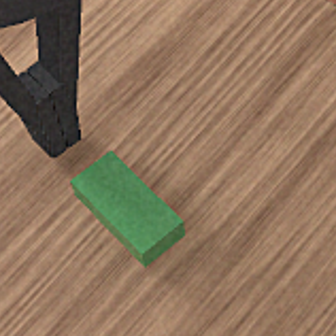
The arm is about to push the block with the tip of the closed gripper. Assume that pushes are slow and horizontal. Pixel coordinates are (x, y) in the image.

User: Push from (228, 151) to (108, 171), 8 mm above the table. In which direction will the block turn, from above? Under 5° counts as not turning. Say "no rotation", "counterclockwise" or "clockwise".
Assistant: counterclockwise
